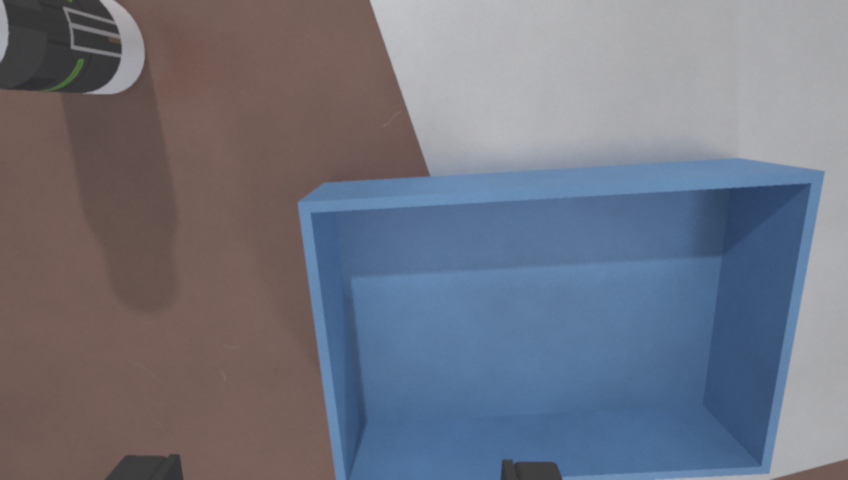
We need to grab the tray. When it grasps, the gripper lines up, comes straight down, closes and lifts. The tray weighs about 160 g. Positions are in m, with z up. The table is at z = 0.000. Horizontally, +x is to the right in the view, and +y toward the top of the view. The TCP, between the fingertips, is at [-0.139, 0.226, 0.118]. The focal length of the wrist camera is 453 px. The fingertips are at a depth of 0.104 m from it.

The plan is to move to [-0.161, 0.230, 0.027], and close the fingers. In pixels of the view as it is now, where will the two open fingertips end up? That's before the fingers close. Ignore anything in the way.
[239, 298] and [412, 301]

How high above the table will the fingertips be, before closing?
0.027 m

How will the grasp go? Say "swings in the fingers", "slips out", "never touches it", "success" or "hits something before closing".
success
